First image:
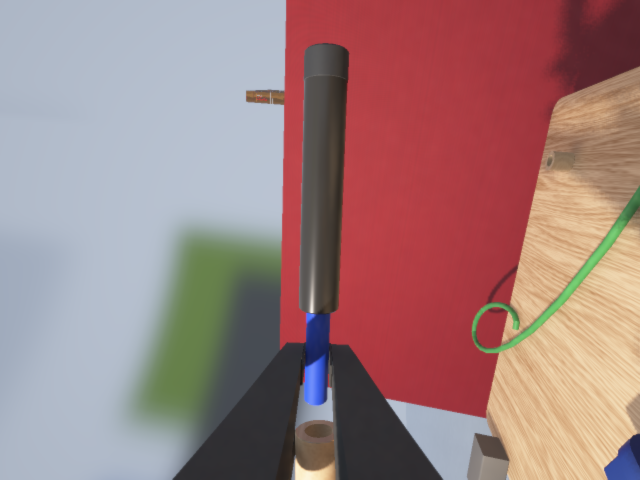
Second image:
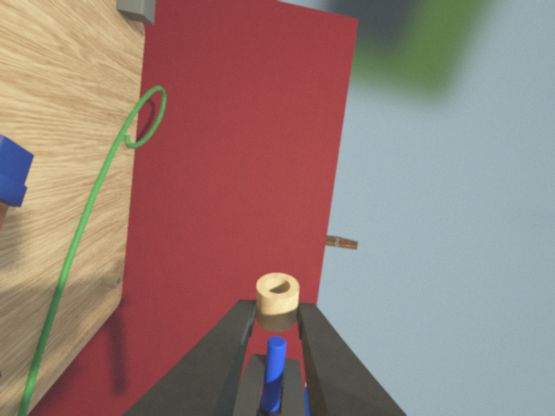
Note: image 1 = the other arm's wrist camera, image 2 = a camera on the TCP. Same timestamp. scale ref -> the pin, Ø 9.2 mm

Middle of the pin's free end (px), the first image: (315, 399)
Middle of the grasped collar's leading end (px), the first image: (318, 430)
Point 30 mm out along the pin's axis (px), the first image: (313, 467)
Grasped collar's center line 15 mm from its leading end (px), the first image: (319, 468)
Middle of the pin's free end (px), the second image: (277, 341)
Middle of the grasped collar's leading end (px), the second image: (276, 317)
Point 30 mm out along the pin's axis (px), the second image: (283, 285)
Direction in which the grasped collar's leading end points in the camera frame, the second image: [-0.04, 0.92, 0.40]
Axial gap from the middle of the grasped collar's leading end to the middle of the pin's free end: 13 mm
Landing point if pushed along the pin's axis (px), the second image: (273, 340)
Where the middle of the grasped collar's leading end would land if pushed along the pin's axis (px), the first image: (319, 400)
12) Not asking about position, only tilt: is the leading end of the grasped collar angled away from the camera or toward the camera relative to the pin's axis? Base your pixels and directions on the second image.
Away
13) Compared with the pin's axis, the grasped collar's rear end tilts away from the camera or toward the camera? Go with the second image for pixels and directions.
Toward
